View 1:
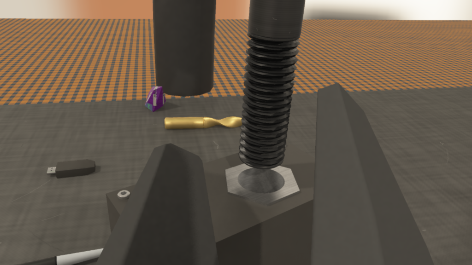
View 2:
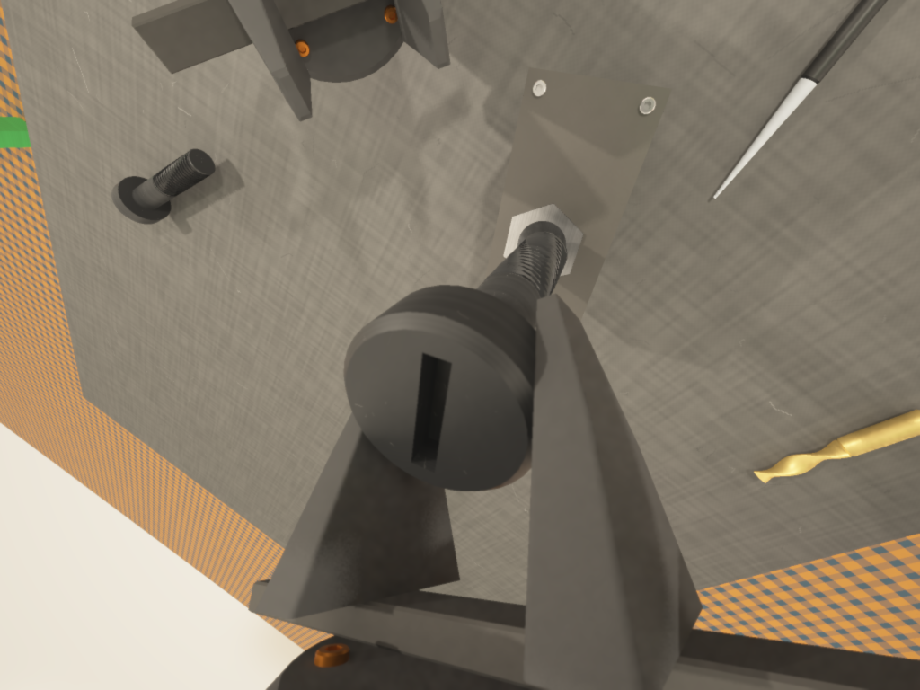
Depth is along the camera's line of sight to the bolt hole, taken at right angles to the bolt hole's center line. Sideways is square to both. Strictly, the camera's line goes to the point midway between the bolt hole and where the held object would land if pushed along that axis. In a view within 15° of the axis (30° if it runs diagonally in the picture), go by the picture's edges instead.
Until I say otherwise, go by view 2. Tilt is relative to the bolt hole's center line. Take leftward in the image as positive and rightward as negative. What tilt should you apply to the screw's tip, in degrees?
2°
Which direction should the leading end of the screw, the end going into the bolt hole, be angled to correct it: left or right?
left
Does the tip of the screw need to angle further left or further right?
Further left
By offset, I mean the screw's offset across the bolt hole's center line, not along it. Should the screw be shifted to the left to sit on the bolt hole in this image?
Yes
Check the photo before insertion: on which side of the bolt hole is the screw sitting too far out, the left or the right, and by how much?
The right, 2.5 mm
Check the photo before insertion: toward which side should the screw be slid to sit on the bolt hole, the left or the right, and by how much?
The left, 2.5 mm
